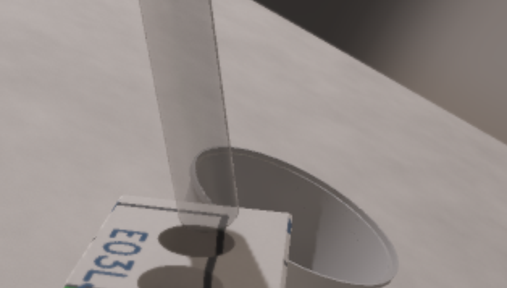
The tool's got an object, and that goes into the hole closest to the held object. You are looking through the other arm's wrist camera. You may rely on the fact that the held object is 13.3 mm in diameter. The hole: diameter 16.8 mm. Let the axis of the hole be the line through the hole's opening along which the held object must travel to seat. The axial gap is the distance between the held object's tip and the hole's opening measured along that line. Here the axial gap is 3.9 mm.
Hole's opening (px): (196, 240)
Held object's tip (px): (209, 216)
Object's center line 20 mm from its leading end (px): (196, 138)
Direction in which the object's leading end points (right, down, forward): [0.21, 0.82, 0.54]
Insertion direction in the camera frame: [-0.01, 0.92, 0.40]
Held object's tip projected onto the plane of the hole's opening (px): (207, 232)

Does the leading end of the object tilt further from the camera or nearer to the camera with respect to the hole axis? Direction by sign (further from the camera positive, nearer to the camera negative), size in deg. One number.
12

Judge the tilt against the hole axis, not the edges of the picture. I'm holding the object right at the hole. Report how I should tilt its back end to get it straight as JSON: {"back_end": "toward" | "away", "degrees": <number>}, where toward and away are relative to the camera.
{"back_end": "away", "degrees": 12}

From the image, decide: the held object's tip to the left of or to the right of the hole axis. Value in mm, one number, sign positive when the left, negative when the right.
-2

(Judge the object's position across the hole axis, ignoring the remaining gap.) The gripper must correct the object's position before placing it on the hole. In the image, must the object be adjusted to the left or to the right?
To the left

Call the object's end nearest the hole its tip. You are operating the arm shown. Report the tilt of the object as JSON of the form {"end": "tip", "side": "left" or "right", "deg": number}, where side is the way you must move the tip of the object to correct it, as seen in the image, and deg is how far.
{"end": "tip", "side": "left", "deg": 11}

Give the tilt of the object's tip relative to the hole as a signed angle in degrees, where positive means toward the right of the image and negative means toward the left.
+11°

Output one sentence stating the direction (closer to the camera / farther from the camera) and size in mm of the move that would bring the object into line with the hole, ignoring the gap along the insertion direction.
Move it 4 mm closer to the camera.

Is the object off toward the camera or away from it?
away
